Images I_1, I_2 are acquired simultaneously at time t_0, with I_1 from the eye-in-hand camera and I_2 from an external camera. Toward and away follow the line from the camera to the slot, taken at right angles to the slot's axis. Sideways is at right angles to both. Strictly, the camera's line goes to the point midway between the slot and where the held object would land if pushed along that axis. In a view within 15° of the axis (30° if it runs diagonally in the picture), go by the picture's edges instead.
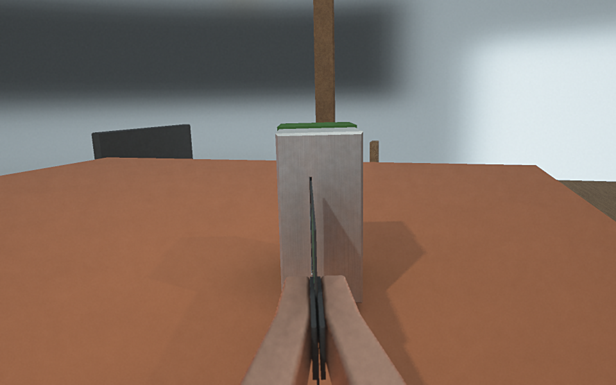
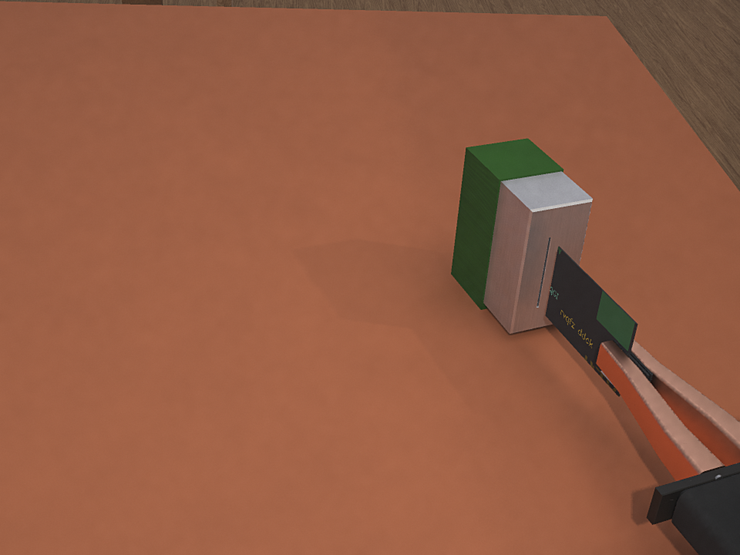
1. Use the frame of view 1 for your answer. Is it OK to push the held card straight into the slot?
Yes. It's lined up and straight, so slide it straight in.
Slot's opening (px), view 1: (311, 226)
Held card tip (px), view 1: (312, 231)
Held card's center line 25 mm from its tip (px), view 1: (313, 247)
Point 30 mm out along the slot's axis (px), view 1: (312, 244)
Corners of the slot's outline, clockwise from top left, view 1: (309, 179), (311, 179), (314, 271), (311, 271)
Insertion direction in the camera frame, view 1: [-0.01, -0.20, 0.98]
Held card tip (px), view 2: (551, 281)
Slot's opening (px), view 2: (543, 273)
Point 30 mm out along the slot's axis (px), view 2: (568, 298)
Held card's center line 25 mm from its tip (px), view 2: (572, 303)
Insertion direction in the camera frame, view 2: [-0.38, -0.54, 0.75]
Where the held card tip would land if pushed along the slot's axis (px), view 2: (543, 273)
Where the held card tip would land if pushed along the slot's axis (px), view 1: (311, 226)
